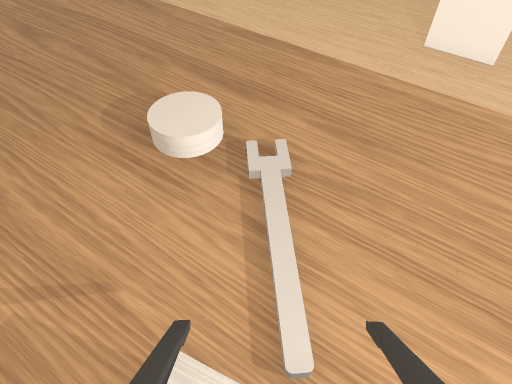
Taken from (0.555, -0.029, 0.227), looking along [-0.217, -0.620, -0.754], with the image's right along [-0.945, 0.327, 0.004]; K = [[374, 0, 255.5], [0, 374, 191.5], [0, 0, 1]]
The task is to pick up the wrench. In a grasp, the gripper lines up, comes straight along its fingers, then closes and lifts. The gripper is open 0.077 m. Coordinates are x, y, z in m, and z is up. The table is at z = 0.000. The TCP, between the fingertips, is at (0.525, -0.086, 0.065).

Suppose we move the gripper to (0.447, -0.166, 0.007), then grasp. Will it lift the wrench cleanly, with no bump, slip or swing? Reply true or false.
false

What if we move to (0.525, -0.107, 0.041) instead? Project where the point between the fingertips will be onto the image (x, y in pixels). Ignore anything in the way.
(261, 305)

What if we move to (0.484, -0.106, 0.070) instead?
(342, 254)

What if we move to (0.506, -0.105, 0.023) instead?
(293, 311)

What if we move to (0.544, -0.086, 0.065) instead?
(235, 339)

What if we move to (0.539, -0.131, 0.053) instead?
(220, 263)

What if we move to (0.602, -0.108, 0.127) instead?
(26, 257)

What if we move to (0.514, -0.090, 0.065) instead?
(296, 310)
